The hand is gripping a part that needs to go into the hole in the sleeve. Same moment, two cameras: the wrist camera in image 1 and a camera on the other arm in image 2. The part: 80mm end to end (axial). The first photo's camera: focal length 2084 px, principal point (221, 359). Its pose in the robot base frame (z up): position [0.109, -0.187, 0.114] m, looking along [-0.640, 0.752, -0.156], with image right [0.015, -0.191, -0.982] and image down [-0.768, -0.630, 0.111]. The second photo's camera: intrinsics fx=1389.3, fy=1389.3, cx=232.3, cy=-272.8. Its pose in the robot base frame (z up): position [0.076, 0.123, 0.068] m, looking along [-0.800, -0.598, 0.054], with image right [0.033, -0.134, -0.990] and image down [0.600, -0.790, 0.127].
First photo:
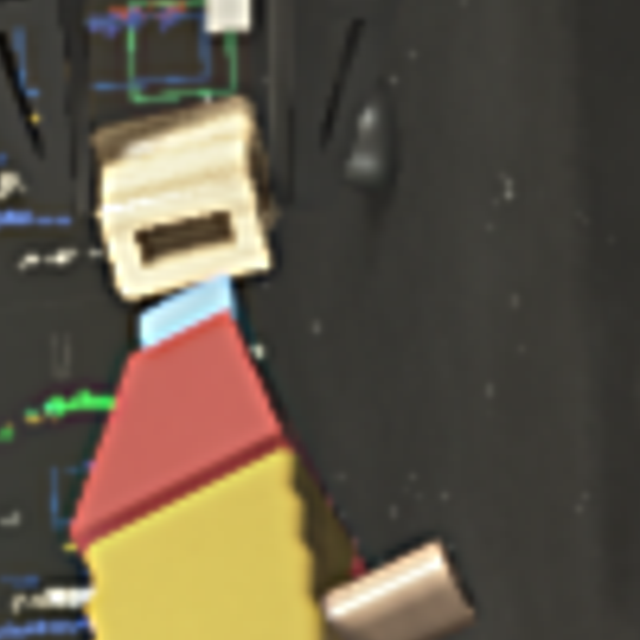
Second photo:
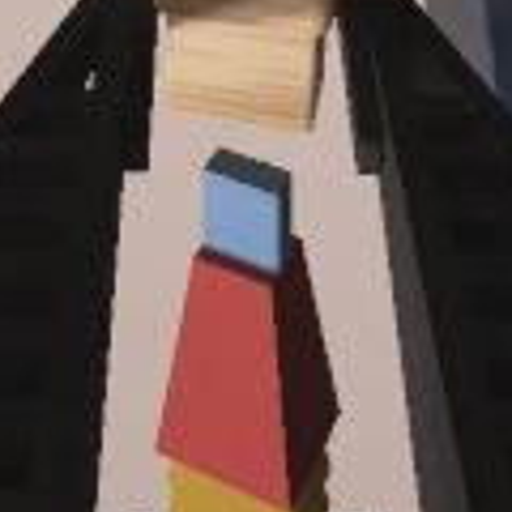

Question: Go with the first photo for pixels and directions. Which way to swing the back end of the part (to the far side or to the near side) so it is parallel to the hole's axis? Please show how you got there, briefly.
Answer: If it were straight, the part would be seen about 24° from end-on
It's seen about 27° from end-on
Its back end leans 27 - 24 = 3° to the far side, so its tip points to the near side
=> Near side

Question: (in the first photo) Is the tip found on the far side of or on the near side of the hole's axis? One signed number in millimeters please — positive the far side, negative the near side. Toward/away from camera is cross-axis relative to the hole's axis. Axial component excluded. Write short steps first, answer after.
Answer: The first photo: tip at (193, 309), hole at (186, 239)
The second photo: tip at (247, 170), hole at (246, 95)
Let g be the gap along the axis, d the offset away from the first photo's camera, and s the offset to the right in the first photo
s ≈ 0.6 mm
In the first photo it looks 7.2 mm out along the axis: 0.38 g + 0.92 d = 7.2
In the second photo it looks 8.7 mm out along the axis: 0.79 g - 0.61 d - 0.02 s = 8.7
Solving: g = 12.9 mm, d = 2.5 mm
=> 2.5

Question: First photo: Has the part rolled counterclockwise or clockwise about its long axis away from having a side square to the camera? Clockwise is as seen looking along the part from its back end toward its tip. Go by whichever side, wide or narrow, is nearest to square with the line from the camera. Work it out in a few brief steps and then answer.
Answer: Across its tip, its midline runs from (151, 330) to (236, 287)
Square to the camera, that would run from (145, 314) to (241, 303)
So it's rolled about 23° counterclockwise
=> Counterclockwise

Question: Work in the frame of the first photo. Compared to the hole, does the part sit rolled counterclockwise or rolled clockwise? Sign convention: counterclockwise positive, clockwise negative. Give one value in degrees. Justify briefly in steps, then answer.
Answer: Across its tip, its midline runs from (151, 330) to (236, 287)
Matched to the hole, that would run from (147, 319) to (240, 298)
So it's rolled about 16° counterclockwise
=> 16

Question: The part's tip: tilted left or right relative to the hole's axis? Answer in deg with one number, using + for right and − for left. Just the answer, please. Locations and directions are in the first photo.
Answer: -2
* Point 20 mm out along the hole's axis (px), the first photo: (188, 316)
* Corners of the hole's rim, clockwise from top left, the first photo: (132, 230), (229, 208), (239, 249), (143, 270)
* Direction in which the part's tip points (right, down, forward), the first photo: [-0.06, -0.47, 0.88]
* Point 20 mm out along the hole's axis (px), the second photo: (241, 230)
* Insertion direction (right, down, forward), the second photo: [0.03, -0.92, -0.39]
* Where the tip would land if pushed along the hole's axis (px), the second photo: (250, 82)
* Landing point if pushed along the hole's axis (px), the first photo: (192, 260)

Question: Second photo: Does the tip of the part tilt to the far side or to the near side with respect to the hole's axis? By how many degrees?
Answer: 2 degrees to the near side

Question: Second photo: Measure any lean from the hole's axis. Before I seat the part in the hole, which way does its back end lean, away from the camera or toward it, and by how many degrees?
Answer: Away from the camera, by 2 degrees.
